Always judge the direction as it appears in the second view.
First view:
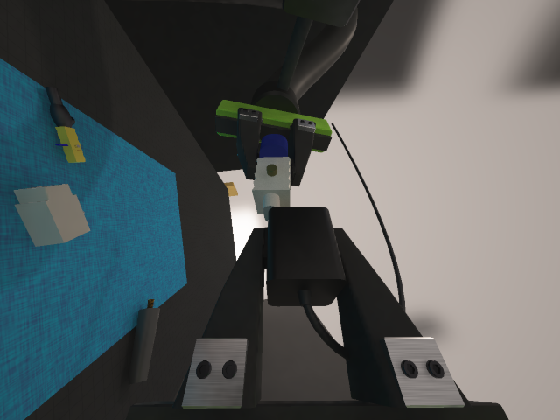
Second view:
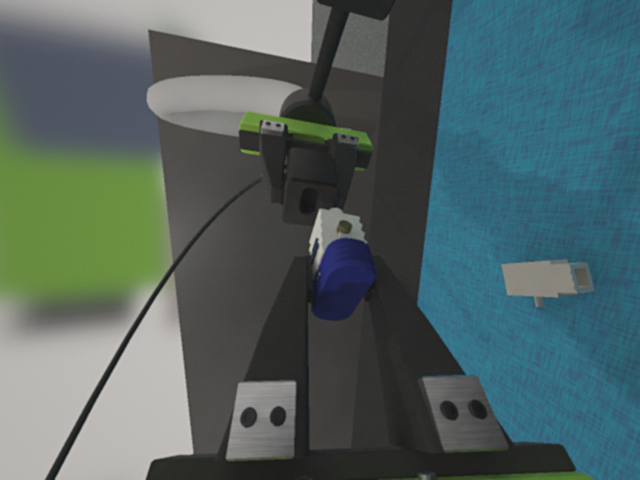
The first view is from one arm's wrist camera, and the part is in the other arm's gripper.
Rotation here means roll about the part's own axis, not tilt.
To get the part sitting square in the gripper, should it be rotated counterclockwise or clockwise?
counterclockwise

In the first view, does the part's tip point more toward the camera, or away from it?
toward

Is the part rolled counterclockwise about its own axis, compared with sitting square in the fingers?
no
